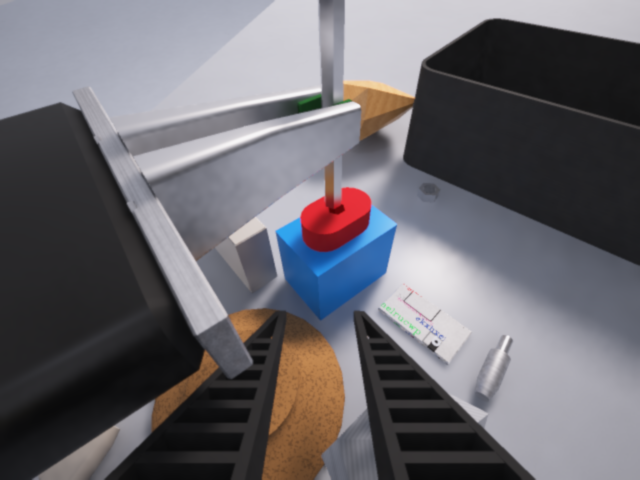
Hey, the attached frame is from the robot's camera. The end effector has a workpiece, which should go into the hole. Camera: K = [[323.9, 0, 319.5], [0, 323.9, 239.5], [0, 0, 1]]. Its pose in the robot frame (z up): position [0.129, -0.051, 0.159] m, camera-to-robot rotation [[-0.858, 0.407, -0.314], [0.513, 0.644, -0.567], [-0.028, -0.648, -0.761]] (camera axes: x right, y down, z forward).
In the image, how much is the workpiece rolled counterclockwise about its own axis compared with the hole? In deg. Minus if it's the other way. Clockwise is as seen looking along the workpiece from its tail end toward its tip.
-1

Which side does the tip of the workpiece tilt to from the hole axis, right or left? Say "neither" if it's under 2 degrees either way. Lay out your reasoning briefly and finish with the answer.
Tip at (332, 203)
50 mm back along its center line: (331, 93)
If it were straight, that would be at (333, 93)
The difference has a component of 1.1 px left
At about 3.01 px/mm, that's 1.1 / 3.01 = 0.4 mm
Its tail end leans asin(0.4 / 50) = 0° that way
=> neither

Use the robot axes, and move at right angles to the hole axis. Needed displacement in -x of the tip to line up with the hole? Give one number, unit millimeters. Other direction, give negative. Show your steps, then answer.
Move right ≈ 1.8 mm, along [-0.84, 0.54, 0.00]
Move away from the camera ≈ 0.8 mm, along [-0.54, -0.84, 0.00]
x: 1.8 × -0.84 + 0.8 × -0.54 = -1.9 mm
=> +1.9

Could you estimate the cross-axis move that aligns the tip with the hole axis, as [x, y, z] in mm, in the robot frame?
[-1.9, 0.3, 0.0]

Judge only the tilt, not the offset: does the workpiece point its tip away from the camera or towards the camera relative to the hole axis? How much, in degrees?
0 degrees

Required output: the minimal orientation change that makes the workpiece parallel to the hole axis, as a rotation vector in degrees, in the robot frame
[0, -1, 0]

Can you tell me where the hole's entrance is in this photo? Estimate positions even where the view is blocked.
(336, 208)

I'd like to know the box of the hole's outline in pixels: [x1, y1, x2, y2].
[328, 202, 345, 214]

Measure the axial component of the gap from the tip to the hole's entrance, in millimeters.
3.9

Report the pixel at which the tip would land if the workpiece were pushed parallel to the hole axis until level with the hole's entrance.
(332, 209)

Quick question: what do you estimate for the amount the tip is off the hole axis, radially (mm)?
2.0
